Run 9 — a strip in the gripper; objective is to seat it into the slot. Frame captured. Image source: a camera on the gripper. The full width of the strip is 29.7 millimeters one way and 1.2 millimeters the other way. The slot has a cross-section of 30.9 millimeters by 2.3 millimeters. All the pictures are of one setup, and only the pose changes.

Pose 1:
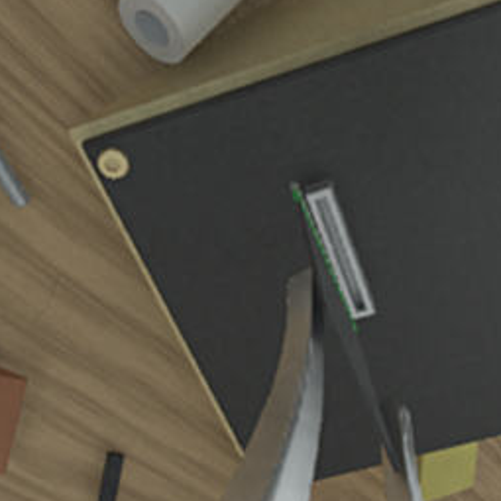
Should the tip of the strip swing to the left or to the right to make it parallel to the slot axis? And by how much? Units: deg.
6° right

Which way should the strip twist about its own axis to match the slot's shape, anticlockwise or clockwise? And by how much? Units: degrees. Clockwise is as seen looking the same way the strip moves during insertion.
3° clockwise

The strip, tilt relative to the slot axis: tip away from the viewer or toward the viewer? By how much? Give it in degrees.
7° away

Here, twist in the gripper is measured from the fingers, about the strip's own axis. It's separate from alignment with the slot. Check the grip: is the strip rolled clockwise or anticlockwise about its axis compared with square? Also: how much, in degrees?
9° clockwise

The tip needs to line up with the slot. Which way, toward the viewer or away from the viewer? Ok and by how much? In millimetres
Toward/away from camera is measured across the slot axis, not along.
14.8 mm away
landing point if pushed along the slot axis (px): x=321, y=199

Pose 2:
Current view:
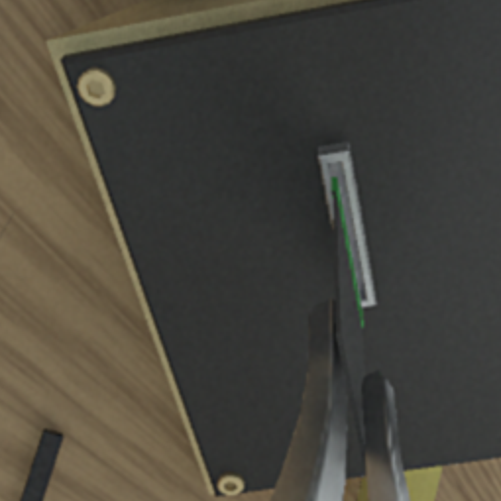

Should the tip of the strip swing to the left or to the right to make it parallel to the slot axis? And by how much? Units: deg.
0°

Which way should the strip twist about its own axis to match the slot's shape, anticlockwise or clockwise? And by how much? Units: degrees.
0°

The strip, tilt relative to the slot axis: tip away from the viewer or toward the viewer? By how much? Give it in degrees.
0°

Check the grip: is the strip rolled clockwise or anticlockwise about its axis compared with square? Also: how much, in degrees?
19° clockwise

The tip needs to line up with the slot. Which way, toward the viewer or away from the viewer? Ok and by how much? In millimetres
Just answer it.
0.4 mm away
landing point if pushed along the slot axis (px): x=346, y=234

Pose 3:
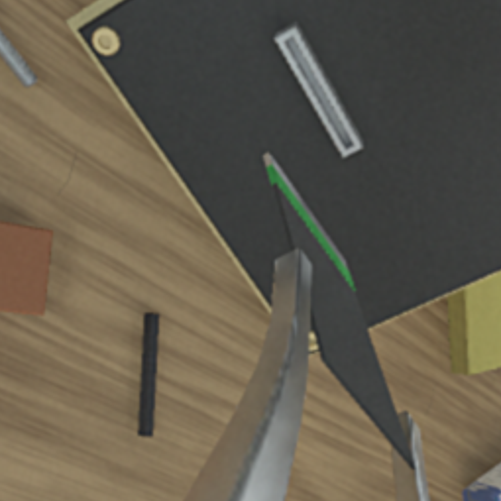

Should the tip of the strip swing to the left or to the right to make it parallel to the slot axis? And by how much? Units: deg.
14° right

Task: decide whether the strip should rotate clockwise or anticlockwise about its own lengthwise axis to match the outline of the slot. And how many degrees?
0°

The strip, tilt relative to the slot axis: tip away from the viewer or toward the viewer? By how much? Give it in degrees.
6° toward

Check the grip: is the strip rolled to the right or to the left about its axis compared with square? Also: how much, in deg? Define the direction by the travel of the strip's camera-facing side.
1° left

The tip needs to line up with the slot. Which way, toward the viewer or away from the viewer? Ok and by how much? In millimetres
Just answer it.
2.1 mm toward
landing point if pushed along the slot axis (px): x=321, y=104
